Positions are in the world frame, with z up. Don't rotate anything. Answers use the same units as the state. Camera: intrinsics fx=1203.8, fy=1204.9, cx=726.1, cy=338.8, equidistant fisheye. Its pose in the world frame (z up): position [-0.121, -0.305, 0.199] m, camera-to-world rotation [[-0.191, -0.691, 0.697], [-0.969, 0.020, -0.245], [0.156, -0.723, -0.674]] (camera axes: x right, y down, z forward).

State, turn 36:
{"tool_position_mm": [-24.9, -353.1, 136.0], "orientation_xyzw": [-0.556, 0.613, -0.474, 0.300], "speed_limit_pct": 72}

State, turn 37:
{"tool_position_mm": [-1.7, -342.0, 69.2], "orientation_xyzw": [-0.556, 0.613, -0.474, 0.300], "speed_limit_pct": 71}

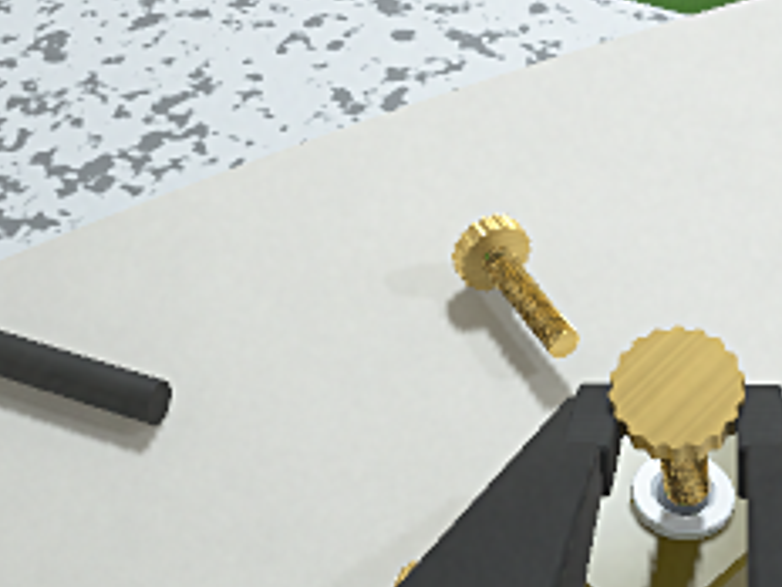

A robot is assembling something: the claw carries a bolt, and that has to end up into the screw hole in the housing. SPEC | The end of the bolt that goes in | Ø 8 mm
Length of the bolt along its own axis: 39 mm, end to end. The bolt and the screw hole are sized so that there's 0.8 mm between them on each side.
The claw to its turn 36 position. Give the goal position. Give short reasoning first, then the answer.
Now at [-1.7, -342.0, 69.2]
Move by [-23.2, -11.1, 66.8]
x: -1.7 - 23.2 = -24.9
y: -342.0 - 11.1 = -353.1
z: 69.2 + 66.8 = 136.0
Answer: [-24.9, -353.1, 136.0]
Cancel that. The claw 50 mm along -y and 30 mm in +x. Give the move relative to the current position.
[30.0, -50.0, 0.0]
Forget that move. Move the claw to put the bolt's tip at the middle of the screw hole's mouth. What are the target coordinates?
[0.2, -342.2, 65.5]
